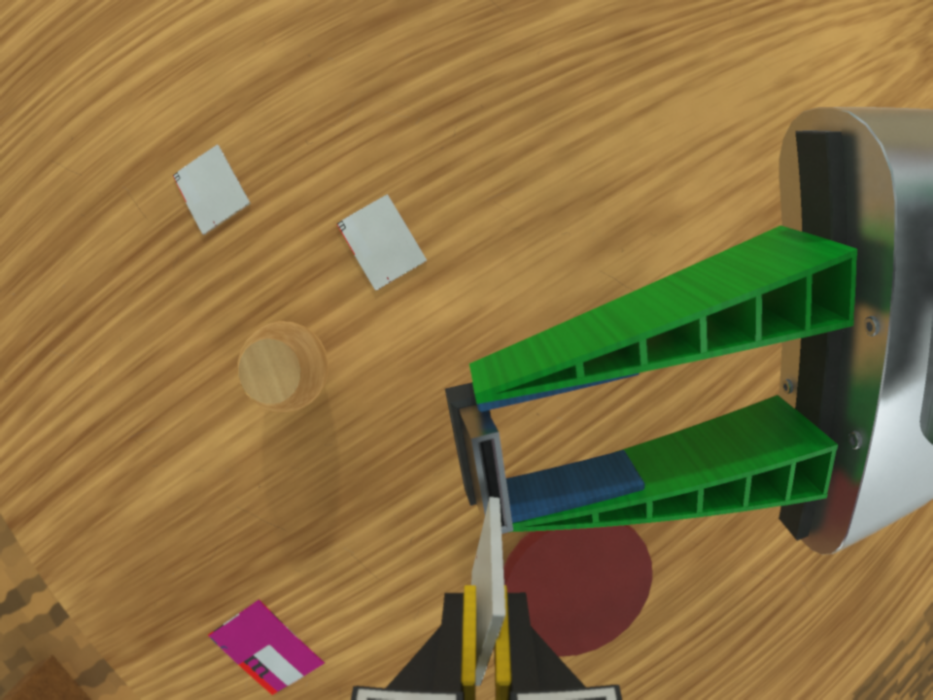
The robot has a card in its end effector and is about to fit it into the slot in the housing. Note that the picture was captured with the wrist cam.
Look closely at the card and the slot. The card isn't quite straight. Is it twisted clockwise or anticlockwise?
clockwise
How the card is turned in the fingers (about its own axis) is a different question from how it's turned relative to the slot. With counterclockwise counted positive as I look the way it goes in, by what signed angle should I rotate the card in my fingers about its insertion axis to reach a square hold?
9°
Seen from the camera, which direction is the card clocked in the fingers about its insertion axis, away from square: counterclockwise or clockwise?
clockwise
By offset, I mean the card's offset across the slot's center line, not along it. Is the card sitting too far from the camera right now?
Yes
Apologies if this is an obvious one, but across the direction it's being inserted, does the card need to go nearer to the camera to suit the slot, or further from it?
nearer
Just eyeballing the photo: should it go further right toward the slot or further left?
It should go further right.
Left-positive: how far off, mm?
5.9 mm
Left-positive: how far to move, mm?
-5.9 mm
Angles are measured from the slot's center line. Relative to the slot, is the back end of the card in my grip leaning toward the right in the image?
No
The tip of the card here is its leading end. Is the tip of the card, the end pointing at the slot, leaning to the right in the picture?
Yes
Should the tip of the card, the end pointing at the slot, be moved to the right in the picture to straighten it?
No
